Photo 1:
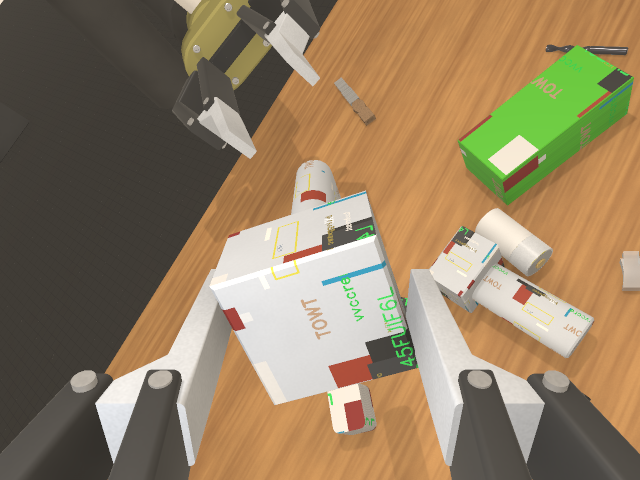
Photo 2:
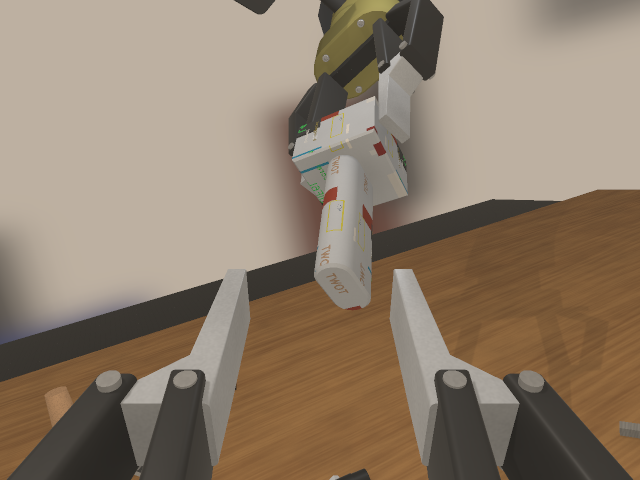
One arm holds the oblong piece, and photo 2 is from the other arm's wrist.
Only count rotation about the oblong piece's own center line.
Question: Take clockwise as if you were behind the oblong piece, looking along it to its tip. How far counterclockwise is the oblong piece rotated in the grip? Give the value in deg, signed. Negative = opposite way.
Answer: 19
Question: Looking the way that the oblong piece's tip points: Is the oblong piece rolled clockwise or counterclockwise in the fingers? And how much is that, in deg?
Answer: 19° counterclockwise
